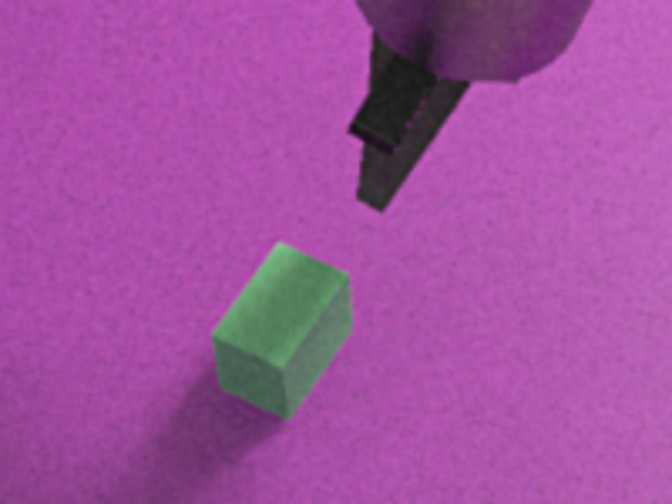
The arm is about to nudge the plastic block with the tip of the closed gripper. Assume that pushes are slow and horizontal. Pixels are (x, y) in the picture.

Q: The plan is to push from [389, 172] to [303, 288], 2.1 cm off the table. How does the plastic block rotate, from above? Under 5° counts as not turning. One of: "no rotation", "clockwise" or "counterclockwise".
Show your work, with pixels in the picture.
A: In the picture, it goes mostly down.
The center of mass is at [284, 331]. Projected to the push's height, it's at [282, 316].
The push's line passes through the center of mass.
Pushing down, through the center of mass, slides it with almost no turn.
Answer: no rotation
